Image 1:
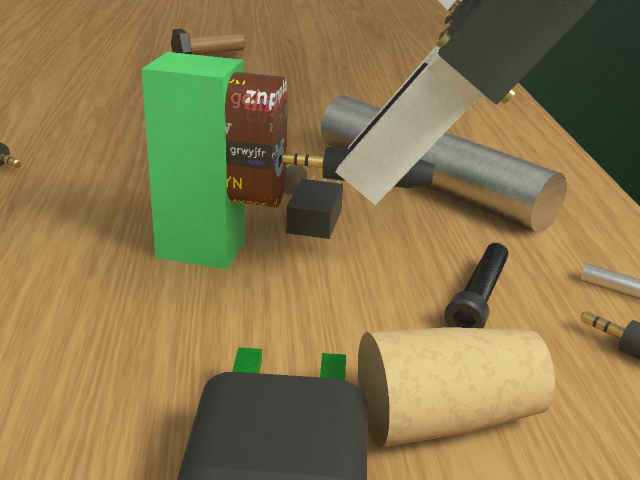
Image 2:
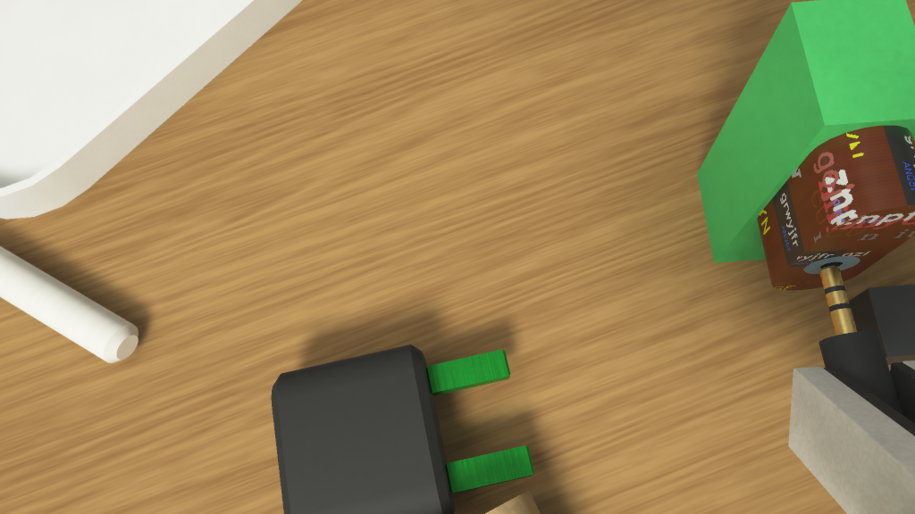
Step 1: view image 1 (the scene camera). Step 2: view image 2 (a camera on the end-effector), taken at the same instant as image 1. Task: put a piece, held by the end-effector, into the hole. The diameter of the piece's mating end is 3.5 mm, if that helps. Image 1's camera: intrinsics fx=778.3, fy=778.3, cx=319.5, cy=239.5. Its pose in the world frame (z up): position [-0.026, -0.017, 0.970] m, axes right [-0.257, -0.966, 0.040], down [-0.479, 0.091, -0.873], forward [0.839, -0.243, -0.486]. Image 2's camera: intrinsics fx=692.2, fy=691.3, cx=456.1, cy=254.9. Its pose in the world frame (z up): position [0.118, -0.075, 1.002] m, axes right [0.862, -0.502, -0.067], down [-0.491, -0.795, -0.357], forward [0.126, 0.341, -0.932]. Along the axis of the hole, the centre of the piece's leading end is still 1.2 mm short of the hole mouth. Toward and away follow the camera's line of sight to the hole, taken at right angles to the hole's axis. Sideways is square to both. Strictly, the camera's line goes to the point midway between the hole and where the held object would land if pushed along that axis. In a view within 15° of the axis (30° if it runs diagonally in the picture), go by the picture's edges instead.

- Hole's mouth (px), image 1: (279, 161)
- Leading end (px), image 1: (282, 157)
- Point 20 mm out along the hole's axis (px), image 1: (341, 169)
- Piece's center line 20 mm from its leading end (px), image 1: (344, 164)
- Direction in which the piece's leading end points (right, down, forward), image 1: [-0.98, -0.13, 0.16]
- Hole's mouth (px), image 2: (831, 265)
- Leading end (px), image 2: (828, 267)
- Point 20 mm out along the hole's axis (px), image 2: (857, 365)
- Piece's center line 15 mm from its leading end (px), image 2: (849, 343)
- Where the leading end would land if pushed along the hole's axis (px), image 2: (827, 262)
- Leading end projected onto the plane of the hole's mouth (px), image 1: (278, 157)

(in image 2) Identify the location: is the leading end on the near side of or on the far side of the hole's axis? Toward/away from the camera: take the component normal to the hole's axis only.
Near side

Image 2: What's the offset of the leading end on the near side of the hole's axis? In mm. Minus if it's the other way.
3

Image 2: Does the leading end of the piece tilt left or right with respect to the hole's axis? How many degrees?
1 degree left

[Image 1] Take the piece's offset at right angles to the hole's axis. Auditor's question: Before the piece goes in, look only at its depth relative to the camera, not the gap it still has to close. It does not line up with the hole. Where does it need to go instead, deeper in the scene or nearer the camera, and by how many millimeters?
Deeper in the scene, 2 mm

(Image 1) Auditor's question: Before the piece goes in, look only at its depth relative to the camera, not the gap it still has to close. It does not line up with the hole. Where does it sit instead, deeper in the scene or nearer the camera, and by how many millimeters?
Nearer the camera, 2 mm
